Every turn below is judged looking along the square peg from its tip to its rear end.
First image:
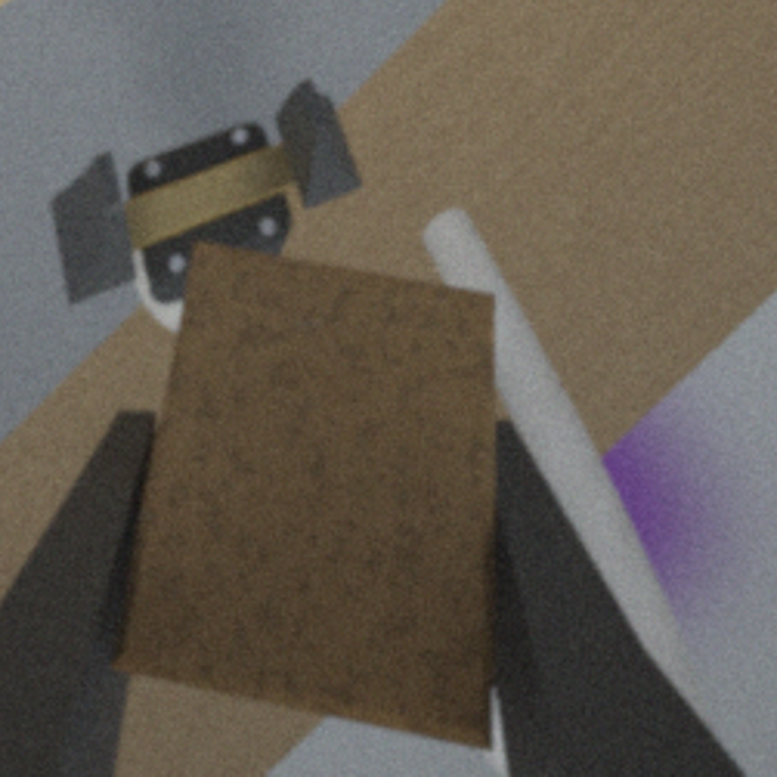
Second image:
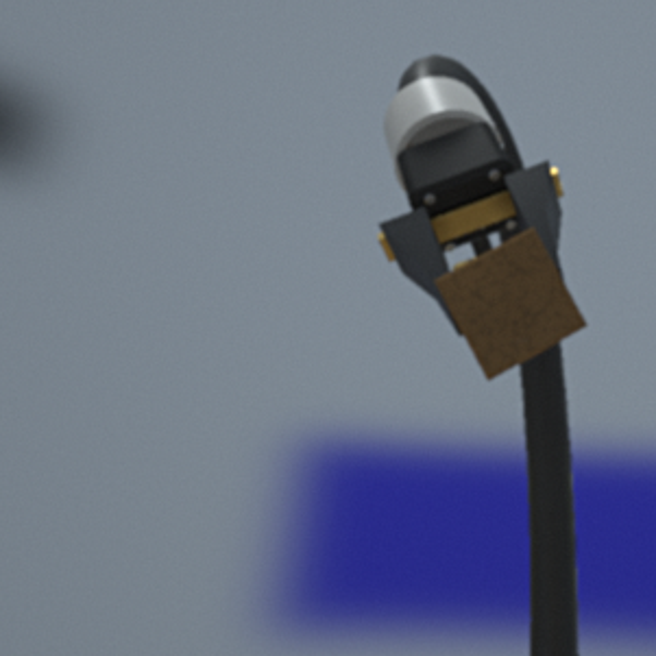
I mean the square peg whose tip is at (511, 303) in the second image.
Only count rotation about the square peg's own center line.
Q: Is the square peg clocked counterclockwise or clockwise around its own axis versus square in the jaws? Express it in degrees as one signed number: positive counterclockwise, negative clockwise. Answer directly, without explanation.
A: 7
